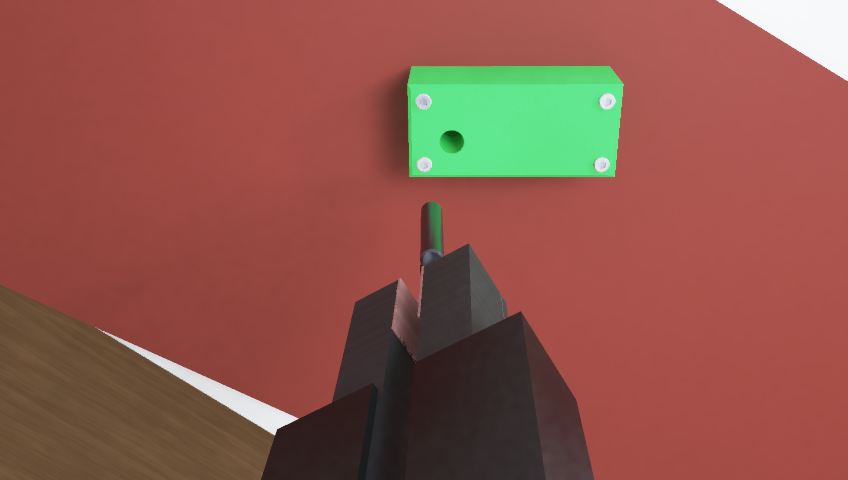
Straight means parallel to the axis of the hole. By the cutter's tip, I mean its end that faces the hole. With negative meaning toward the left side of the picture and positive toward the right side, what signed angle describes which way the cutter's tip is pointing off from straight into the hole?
-2°

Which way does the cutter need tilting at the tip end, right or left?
Right

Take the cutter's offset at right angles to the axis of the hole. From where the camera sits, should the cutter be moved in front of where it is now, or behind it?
in front

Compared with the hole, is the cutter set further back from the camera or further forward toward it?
Further back

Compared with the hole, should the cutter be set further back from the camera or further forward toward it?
Further forward

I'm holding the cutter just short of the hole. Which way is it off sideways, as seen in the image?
Left.

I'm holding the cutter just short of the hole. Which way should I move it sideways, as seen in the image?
Right.
